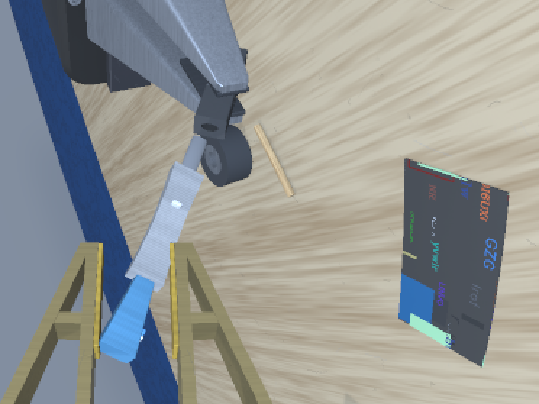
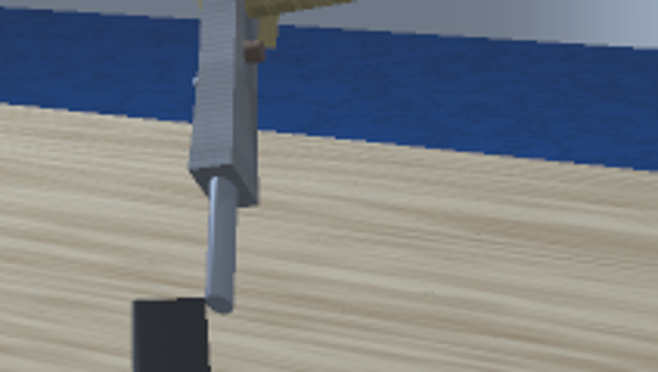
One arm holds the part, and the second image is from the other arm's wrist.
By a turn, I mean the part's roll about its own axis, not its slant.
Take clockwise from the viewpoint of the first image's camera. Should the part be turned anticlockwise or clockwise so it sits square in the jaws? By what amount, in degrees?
Anticlockwise, 19.5°

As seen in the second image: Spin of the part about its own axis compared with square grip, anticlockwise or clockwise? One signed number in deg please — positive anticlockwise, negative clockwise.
19.5

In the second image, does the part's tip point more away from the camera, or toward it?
Toward

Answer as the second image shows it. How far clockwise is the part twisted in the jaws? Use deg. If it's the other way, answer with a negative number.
-19.5
